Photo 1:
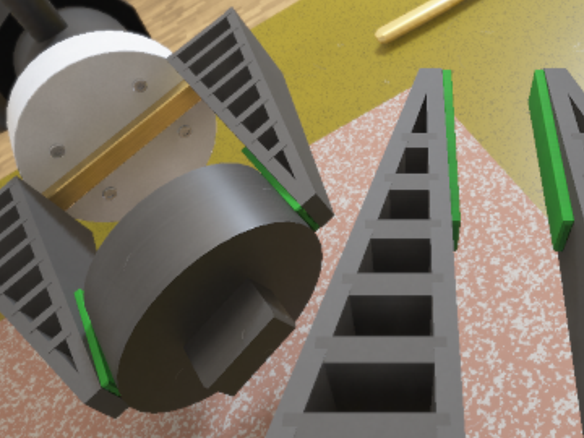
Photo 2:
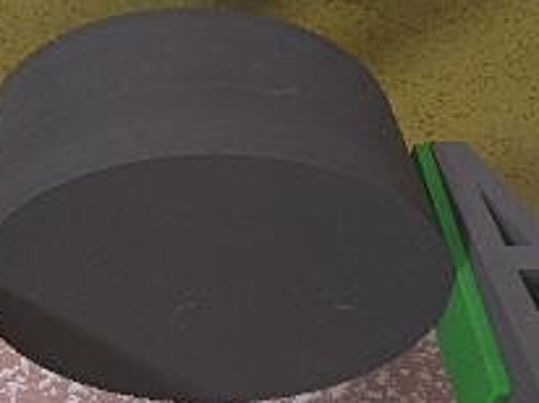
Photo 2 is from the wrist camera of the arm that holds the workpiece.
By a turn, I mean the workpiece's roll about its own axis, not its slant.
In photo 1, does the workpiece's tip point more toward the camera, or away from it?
toward
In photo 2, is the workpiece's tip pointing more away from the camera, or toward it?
away
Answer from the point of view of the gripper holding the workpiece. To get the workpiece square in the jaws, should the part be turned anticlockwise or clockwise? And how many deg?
anticlockwise, 7°
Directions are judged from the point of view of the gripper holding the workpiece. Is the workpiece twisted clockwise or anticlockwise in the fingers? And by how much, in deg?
clockwise, 7°
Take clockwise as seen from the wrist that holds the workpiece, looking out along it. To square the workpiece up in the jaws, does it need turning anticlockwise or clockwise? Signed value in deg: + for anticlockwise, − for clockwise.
7
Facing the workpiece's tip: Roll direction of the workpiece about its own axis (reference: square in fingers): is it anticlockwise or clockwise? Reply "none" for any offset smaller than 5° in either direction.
anticlockwise
